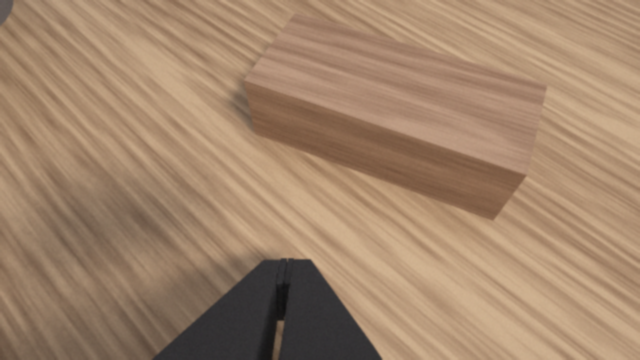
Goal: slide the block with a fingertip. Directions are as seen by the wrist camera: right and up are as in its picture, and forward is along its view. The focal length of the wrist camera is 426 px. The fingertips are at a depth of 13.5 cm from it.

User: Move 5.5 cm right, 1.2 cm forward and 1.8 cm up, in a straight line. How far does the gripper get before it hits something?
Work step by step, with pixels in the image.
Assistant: Path of the gripper's tip: (288, 275) to (450, 214)
Height above the table: 2.1 cm to 2.1 cm
Nothing is in the way.
Answer: All the way

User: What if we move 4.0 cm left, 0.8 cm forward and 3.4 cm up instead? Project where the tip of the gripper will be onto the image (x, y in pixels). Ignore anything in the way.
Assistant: (170, 169)

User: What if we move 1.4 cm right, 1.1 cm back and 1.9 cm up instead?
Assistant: (332, 220)
